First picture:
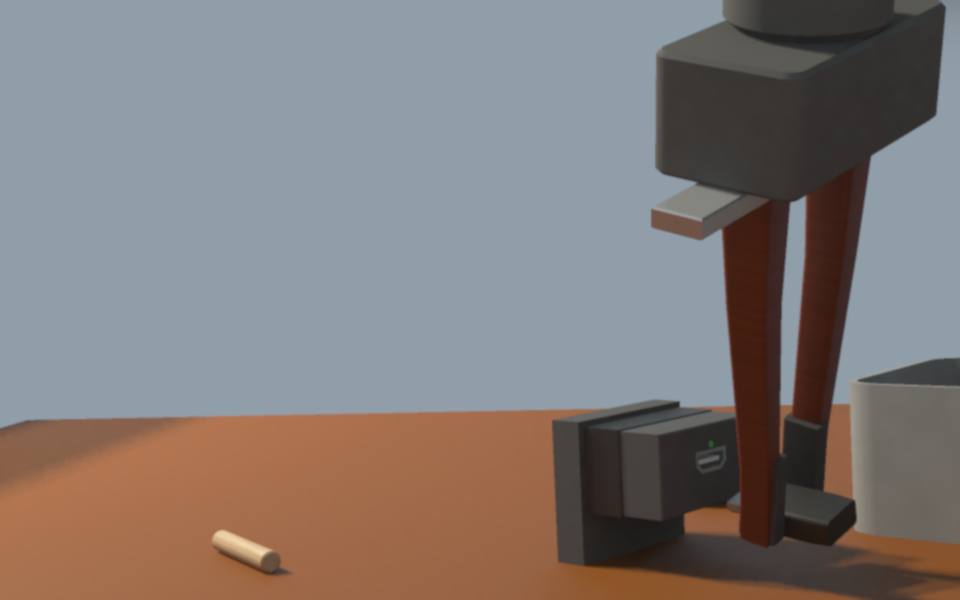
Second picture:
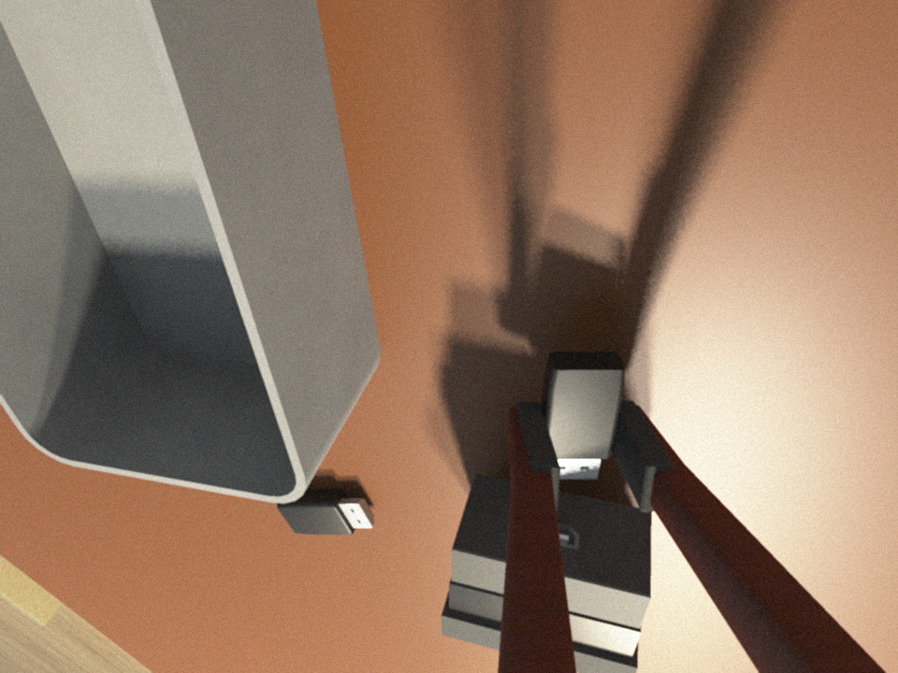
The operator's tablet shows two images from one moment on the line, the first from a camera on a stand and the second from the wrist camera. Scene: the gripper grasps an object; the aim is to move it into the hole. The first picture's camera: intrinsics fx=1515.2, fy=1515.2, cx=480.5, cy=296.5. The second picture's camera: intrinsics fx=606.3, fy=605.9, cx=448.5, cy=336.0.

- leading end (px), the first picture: (738, 498)
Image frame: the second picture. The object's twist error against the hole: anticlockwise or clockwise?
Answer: The twist error is anticlockwise.
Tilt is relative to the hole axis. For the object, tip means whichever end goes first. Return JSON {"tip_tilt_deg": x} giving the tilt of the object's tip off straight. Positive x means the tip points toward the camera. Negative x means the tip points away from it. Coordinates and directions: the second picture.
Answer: {"tip_tilt_deg": 6}
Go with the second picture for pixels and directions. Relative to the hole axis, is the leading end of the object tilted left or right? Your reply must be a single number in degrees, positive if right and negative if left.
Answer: +1
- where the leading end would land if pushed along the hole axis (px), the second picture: (564, 502)
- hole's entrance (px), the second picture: (548, 531)
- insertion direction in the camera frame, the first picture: [-0.73, -0.01, 0.69]
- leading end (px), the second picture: (569, 473)
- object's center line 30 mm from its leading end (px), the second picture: (583, 384)
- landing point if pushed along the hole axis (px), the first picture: (706, 495)
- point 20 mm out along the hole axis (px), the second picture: (556, 483)
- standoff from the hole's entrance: 12.3 mm
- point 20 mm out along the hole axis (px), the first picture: (763, 465)
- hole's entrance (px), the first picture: (711, 460)
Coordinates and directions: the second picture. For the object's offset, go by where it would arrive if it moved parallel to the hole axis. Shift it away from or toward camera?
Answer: Toward
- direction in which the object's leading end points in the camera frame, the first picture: [-0.74, -0.11, 0.66]
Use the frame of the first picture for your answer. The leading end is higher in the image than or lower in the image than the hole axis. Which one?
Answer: lower
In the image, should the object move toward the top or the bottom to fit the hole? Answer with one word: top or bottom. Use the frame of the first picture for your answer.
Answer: top
